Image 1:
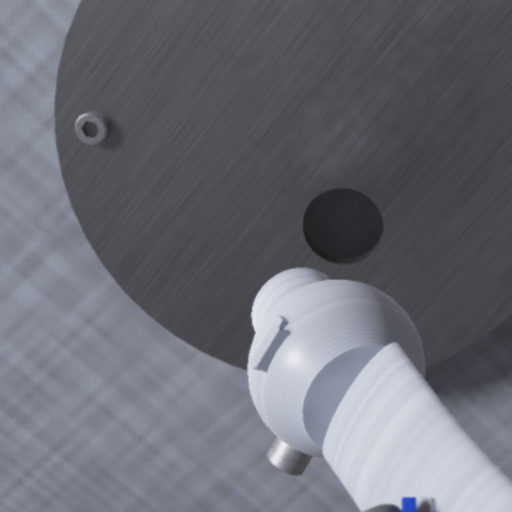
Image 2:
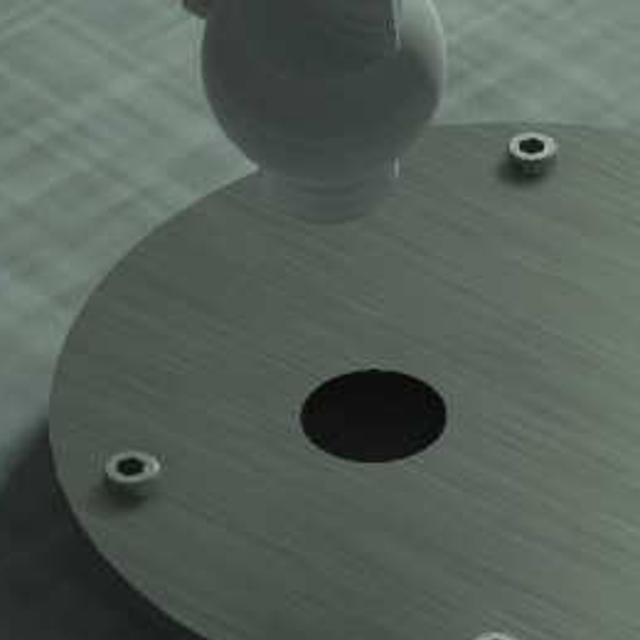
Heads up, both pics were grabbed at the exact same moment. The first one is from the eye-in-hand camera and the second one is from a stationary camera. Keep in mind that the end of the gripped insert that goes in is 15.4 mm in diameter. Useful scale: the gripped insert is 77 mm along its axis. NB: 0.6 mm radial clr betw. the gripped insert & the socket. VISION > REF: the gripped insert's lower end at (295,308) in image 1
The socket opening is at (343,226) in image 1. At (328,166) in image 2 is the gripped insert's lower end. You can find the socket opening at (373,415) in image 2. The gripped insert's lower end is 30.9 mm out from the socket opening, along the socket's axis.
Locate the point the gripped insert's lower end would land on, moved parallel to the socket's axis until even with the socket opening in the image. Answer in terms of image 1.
(318,245)
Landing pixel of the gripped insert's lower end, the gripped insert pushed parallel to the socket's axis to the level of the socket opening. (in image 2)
(336,387)
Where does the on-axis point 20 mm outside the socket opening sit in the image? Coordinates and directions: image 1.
(332,262)
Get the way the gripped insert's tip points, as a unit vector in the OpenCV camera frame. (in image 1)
[-0.44, -0.29, 0.85]
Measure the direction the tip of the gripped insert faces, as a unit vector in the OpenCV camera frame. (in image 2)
[-0.02, 0.38, 0.92]
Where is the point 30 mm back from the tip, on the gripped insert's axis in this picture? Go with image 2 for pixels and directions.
(321,21)
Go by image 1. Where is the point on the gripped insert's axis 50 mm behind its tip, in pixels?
(414,475)
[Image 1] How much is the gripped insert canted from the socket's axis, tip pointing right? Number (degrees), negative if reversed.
-23
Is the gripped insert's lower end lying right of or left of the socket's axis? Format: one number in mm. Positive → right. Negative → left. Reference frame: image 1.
-4
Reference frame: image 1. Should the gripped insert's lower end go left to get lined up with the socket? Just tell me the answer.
no
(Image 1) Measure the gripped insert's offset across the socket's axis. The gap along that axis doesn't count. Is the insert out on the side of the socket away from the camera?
Yes
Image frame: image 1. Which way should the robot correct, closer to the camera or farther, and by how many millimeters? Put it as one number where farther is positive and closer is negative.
-6 mm
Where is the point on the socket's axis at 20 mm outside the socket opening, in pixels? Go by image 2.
(370,274)
